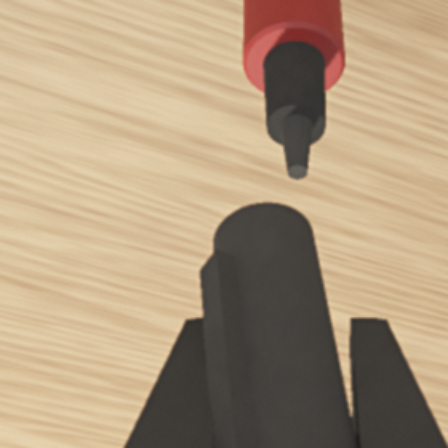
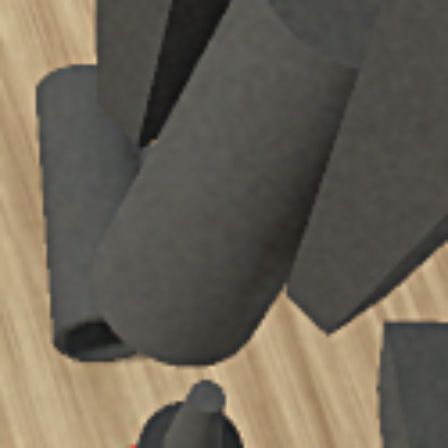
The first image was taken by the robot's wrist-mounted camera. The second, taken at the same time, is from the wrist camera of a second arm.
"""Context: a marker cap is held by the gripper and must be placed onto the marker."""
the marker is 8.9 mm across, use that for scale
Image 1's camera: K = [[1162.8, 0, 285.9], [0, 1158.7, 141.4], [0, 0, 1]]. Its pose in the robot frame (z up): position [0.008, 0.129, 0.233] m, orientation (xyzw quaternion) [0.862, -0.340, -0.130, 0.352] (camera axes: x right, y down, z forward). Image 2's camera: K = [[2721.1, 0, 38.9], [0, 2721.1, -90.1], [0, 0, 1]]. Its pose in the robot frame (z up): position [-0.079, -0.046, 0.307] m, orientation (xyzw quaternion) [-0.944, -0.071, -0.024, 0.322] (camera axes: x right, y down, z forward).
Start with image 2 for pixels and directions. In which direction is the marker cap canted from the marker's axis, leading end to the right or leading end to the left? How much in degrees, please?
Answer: Left, 9°

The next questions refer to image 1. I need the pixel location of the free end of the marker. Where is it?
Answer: (297, 172)

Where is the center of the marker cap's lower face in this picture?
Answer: (263, 239)

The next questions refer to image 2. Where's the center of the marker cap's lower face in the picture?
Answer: (175, 290)

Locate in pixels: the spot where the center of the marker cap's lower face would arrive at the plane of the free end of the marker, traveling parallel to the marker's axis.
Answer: (156, 361)

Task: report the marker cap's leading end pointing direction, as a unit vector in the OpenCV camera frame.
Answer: [-0.26, 0.60, 0.76]

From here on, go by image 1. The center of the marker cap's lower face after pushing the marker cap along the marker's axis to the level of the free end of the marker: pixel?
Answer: (263, 178)

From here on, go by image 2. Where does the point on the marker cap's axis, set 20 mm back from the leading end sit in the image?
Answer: (266, 139)

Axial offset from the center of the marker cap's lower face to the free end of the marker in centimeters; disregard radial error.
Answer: 1.05 cm

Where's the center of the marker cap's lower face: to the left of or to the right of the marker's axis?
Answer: Left

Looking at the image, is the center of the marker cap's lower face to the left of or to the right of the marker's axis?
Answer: Left

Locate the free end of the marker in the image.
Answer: (207, 396)

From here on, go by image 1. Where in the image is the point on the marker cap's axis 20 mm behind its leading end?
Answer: (281, 360)

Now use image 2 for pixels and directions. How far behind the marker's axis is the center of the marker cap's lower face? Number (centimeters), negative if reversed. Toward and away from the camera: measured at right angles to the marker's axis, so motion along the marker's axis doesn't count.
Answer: 0.16

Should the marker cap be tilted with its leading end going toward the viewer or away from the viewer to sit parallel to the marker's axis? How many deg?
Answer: Away, 3°

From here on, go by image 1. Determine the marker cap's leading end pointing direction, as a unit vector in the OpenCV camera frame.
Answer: [-0.11, -0.59, 0.80]

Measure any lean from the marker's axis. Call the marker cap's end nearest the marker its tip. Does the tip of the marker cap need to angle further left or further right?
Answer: Further right

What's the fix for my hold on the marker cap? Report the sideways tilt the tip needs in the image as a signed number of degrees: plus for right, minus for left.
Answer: 6°
